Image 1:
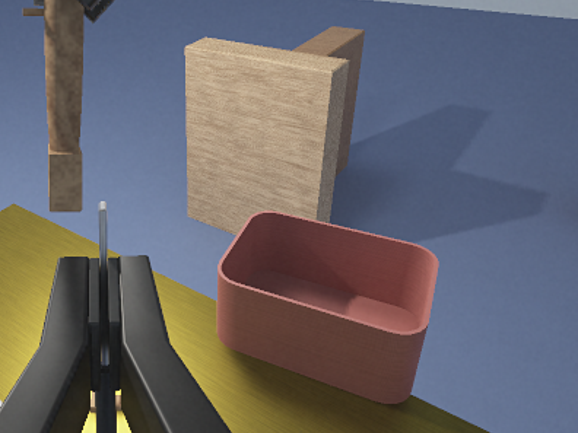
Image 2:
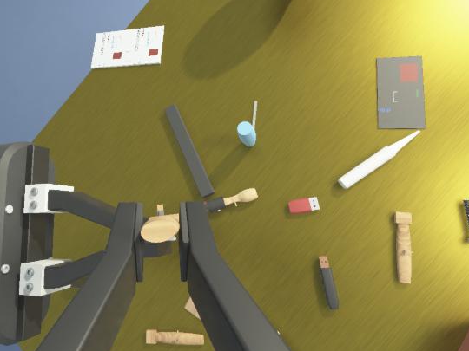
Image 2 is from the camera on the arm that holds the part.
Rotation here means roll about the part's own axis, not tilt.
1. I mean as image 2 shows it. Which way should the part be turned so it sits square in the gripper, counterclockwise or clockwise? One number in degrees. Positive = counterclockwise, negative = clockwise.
-6
